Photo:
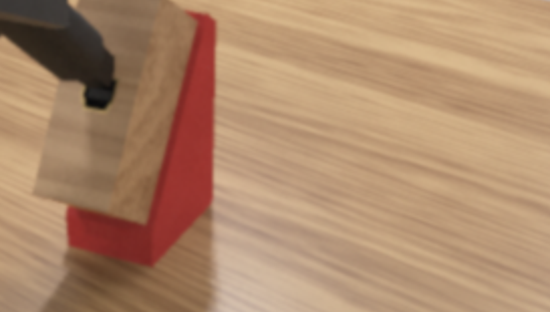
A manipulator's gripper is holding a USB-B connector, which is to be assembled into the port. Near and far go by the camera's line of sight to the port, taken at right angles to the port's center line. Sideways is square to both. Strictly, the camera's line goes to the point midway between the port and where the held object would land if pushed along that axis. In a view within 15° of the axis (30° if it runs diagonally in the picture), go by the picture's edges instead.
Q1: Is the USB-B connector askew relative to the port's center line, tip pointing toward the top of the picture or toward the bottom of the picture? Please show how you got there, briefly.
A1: Tip at (99, 73)
20 mm back along its center line: (63, 42)
If it were straight, that would be at (61, 51)
The difference has a component of 8.9 px toward the top of the picture
At about 4.65 px/mm, that's 8.9 / 4.65 = 1.9 mm
Its rear end leans asin(1.9 / 20) = 5° that way, so its tip points toward the bottom of the picture
=> Down
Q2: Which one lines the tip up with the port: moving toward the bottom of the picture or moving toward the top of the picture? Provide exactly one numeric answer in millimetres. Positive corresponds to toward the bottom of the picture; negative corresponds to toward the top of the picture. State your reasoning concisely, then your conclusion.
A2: Tip at (99, 73), port at (98, 93)
Gap along the axis ≈ 2.0 mm
Pushed straight in, it lands at (103, 75)
Its miss has a component of 17.9 px toward the top of the picture
Scale that way ≈ 4.28 px/mm
Offset = 17.9 / 4.28 = 4.2 mm
=> 4.2
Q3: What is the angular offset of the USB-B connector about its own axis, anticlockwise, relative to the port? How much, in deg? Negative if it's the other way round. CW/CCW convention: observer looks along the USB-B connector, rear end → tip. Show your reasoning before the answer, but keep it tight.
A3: Across its tip, its midline runs from (98, 88) to (100, 58)
Matched to the port, that would run from (95, 88) to (103, 58)
So it's rolled about 14° anticlockwise
=> 14
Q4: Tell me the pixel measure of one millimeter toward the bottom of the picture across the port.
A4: 4.3
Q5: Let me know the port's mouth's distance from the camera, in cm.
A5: 28.2 cm
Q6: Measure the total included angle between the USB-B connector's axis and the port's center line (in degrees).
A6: 6
